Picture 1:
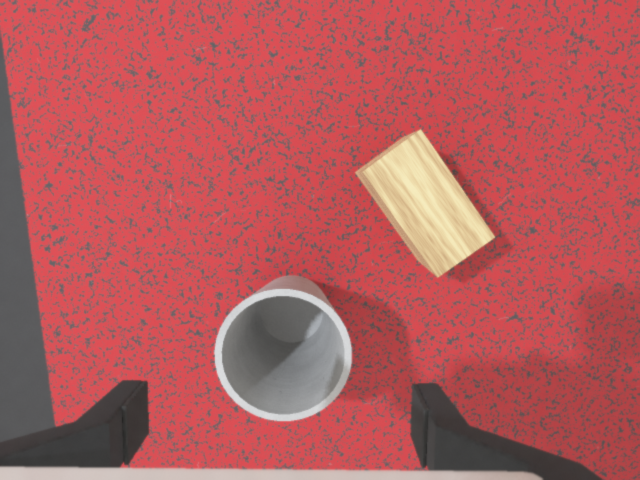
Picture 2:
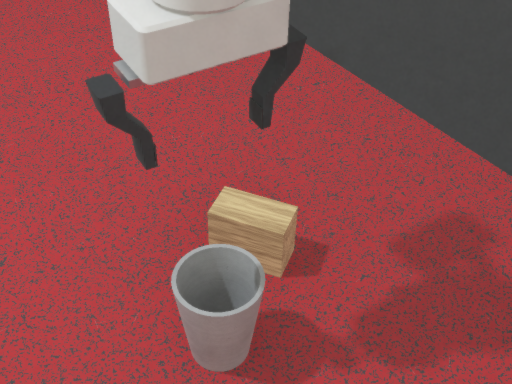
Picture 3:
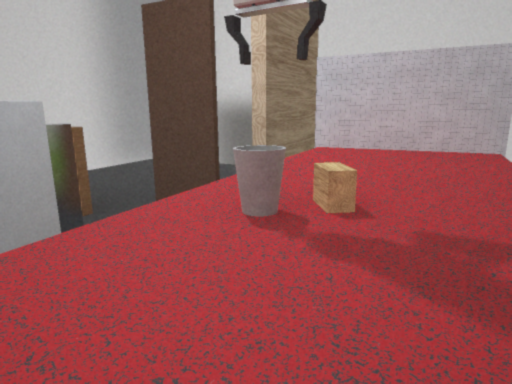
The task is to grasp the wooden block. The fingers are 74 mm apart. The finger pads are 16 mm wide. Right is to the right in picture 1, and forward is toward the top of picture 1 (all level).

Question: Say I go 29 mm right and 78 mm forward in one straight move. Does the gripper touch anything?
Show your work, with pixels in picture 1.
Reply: Path of the gripper's tip: [280, 408] to [386, 124]
Height above the table: 192 mm to 192 mm
Nothing is in the way.
Answer: No.
